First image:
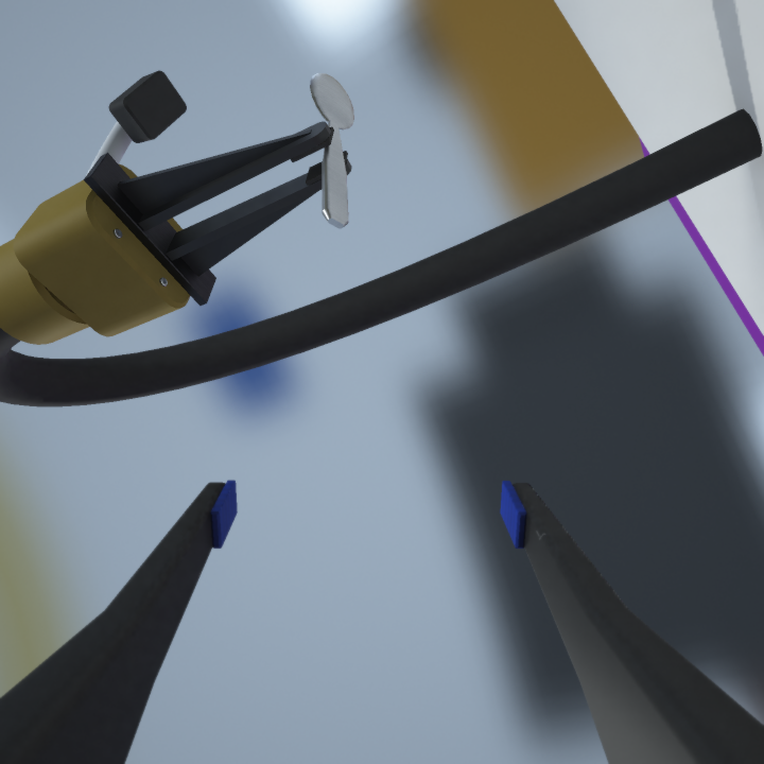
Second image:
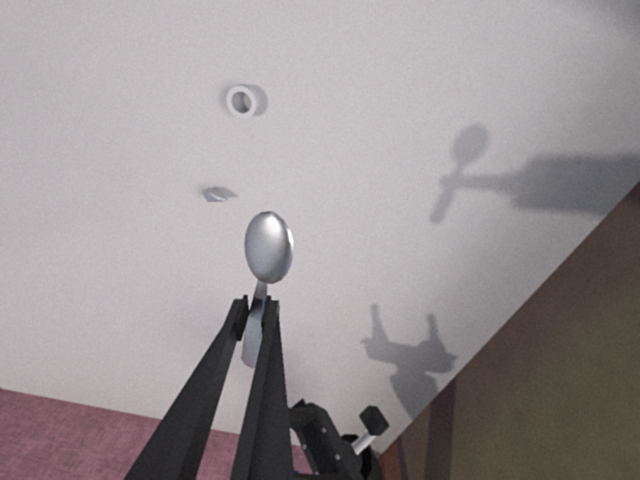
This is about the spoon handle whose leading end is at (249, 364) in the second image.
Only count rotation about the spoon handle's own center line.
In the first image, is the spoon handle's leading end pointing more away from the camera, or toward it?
toward

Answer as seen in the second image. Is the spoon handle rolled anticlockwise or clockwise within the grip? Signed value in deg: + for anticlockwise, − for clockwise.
-24

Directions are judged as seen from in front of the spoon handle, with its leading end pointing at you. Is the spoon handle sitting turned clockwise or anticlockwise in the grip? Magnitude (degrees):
anticlockwise, 24 degrees

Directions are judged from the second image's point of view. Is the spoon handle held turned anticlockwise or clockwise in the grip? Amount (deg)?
clockwise, 24 degrees

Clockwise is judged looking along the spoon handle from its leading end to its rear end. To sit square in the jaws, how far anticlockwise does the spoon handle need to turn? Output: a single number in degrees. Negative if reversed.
-24
